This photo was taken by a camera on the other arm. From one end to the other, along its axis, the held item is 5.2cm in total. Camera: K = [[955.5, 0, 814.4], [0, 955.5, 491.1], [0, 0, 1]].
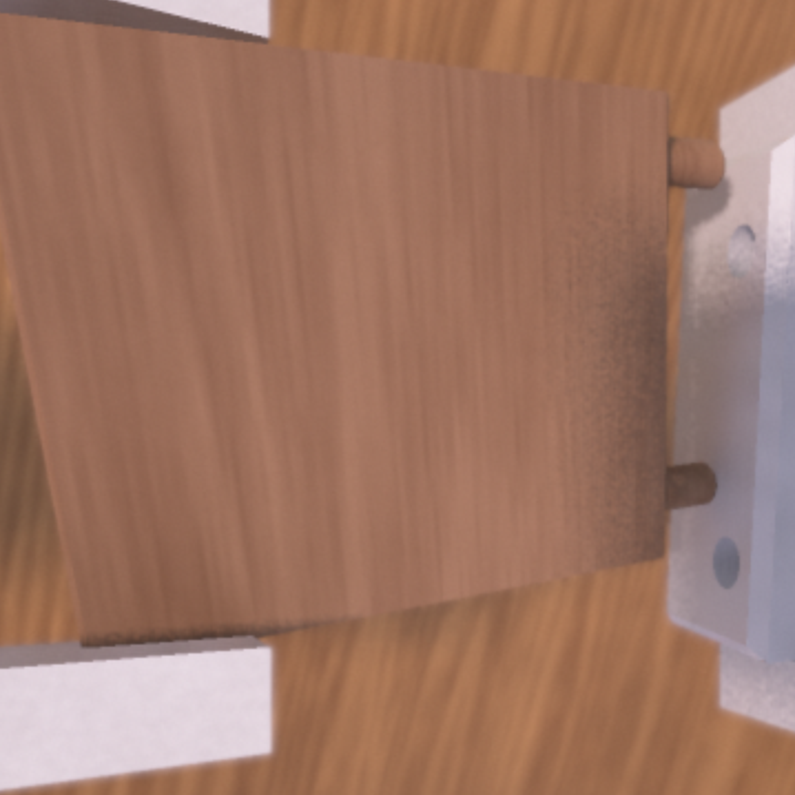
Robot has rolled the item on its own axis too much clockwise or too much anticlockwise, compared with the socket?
clockwise

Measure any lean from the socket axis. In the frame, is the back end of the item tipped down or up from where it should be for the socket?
down

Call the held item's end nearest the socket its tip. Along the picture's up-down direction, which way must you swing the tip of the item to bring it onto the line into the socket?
Downward

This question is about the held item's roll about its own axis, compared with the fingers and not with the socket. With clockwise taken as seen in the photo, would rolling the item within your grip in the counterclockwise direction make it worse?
No

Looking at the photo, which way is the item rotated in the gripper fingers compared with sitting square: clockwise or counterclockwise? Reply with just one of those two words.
clockwise

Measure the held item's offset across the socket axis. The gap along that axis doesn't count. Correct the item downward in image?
Yes
